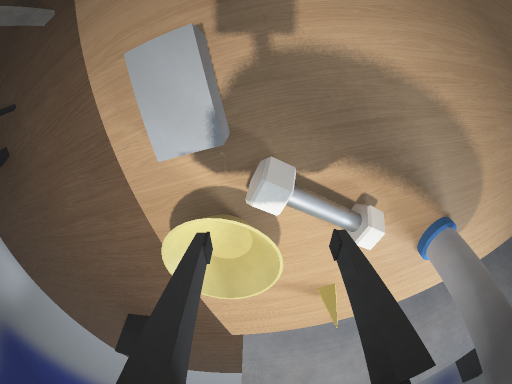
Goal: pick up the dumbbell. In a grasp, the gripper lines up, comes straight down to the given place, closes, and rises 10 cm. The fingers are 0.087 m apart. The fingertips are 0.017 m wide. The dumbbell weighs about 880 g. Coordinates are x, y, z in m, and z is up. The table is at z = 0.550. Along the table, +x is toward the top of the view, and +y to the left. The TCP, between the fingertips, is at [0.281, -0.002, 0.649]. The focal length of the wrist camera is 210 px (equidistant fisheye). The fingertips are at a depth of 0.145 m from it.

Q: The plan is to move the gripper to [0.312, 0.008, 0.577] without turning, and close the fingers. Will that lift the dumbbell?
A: No

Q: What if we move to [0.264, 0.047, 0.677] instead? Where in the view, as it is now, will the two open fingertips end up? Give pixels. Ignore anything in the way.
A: [145, 279] and [265, 286]

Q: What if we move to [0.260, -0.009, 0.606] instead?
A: [229, 226] and [321, 224]

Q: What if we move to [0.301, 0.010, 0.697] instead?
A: [170, 273] and [343, 272]

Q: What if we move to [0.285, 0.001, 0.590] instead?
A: [219, 194] and [311, 193]

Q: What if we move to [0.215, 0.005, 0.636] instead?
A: [216, 280] and [306, 278]

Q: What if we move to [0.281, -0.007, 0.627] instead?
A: [222, 222] and [329, 220]

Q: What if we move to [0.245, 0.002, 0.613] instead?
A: [218, 243] and [309, 241]

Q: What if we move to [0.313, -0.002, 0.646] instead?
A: [206, 200] and [339, 199]
